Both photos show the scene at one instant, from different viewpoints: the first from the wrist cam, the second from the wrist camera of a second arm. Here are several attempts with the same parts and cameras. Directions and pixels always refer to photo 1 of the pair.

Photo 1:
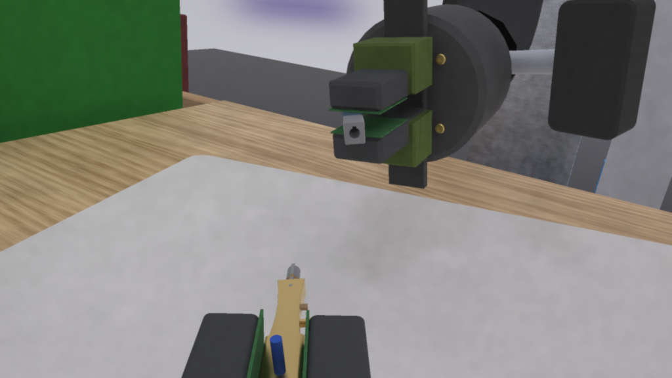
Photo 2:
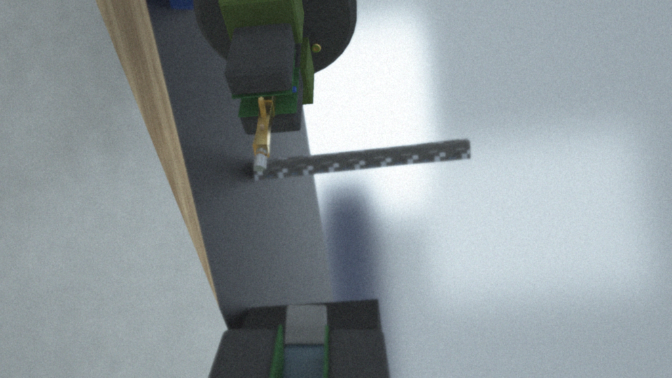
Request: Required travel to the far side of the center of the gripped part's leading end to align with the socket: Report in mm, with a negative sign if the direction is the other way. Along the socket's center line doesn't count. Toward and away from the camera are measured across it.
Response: -21.7
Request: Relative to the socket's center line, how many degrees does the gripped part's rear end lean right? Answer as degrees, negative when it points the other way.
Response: 0
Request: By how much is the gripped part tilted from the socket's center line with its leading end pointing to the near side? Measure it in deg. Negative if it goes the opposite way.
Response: 0
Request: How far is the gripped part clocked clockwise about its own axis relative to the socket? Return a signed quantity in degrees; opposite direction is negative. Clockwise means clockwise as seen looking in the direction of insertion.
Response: 1
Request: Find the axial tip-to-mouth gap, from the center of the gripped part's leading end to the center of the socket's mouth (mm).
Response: 63.5 mm

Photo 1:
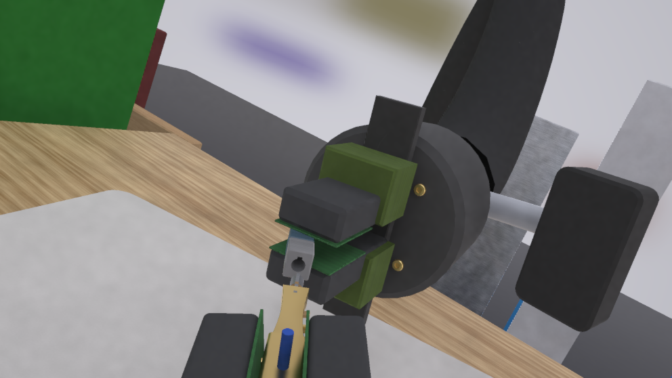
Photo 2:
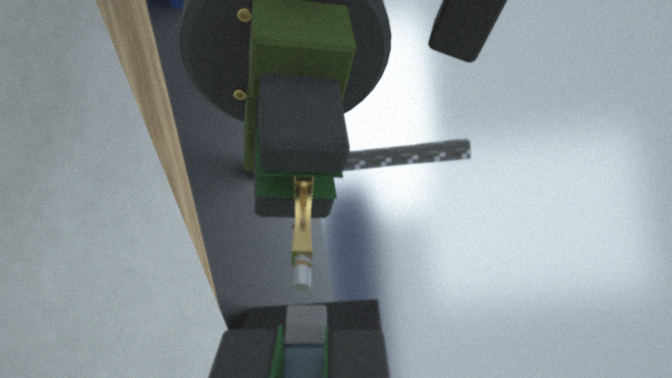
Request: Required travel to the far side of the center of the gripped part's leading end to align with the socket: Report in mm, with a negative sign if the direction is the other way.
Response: -1.8
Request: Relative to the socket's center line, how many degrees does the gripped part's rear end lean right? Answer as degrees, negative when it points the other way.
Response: -3
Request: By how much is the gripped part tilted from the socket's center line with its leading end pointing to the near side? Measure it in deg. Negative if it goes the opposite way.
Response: 1
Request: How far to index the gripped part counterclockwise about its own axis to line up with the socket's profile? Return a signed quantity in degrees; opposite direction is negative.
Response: -4
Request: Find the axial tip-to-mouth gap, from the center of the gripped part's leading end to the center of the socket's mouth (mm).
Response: 6.2 mm

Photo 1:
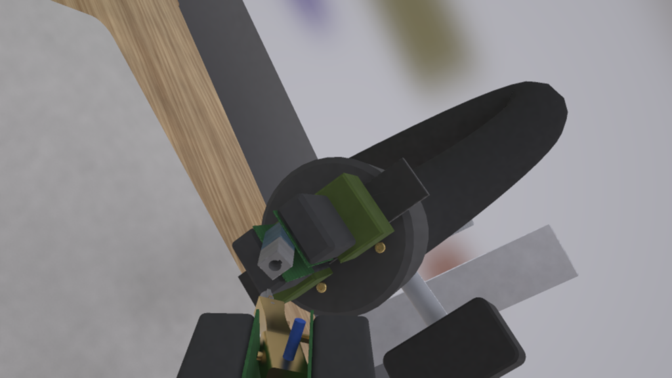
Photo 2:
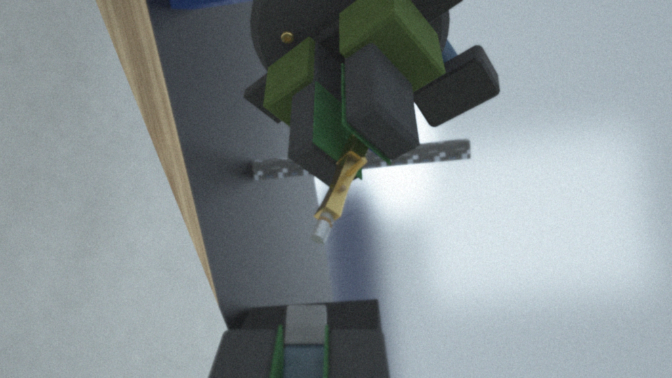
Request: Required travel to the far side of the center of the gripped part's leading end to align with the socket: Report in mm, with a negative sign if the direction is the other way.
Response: 2.9
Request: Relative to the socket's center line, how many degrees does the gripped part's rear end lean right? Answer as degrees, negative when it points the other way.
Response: 9
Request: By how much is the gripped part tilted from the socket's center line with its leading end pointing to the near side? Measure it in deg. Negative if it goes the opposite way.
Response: -16
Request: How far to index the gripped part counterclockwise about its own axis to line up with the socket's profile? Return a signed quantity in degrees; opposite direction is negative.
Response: -32
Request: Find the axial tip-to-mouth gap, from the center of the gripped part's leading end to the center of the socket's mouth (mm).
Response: 22.0 mm
